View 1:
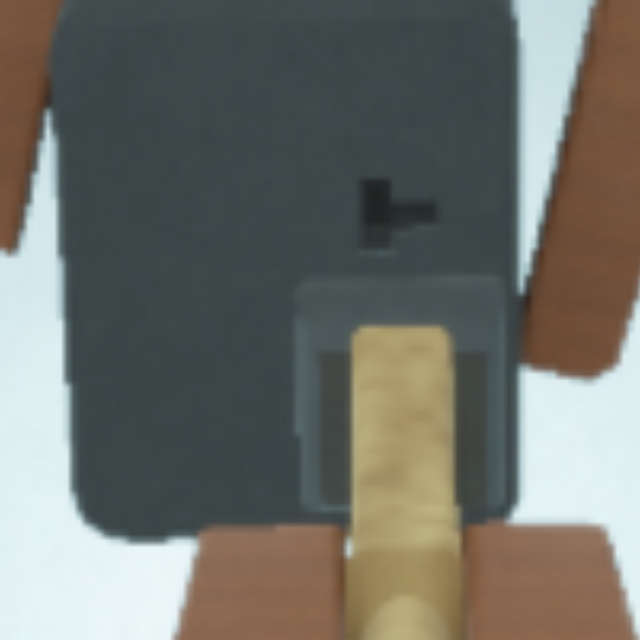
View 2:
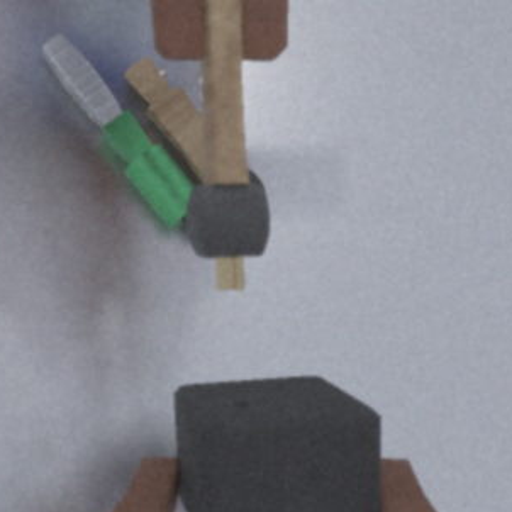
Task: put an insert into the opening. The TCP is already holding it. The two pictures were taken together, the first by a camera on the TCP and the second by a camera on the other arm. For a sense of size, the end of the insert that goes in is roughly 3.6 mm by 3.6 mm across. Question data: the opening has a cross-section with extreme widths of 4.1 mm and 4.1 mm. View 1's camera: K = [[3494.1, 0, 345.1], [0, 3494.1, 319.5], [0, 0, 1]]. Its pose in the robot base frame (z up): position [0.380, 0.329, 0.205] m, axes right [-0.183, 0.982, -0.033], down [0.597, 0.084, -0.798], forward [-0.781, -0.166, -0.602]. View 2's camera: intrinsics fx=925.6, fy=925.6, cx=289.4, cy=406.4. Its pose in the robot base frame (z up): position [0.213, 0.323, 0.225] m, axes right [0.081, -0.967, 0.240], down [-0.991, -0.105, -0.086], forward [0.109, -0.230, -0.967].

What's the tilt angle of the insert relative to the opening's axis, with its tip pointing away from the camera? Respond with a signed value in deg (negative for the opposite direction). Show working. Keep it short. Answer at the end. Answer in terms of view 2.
If it were straight, the insert would be seen about 85° from end-on
It's seen about 85° from end-on
Its tail end leans 85 - 85 = 0°
Final answer: 0
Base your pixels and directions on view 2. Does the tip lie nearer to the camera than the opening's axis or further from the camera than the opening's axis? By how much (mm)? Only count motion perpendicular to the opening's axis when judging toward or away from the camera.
0.0 mm
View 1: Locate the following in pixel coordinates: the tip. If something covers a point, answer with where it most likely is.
(400, 321)
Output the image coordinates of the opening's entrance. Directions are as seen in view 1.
(399, 216)
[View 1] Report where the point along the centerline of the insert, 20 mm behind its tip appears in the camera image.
(403, 478)
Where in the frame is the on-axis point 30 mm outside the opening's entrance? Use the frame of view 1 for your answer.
(402, 424)
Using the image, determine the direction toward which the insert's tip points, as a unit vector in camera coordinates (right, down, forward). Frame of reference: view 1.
[0.01, -0.35, 0.94]
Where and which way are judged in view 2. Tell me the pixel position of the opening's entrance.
(234, 404)
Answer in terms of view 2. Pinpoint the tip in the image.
(229, 289)
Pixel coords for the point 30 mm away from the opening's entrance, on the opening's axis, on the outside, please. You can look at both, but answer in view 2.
(225, 190)
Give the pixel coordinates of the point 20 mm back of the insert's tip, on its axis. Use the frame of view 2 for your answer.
(223, 141)
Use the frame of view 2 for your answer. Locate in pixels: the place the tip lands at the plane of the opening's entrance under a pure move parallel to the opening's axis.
(234, 404)
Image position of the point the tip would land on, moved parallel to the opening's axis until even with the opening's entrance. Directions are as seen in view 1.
(399, 216)
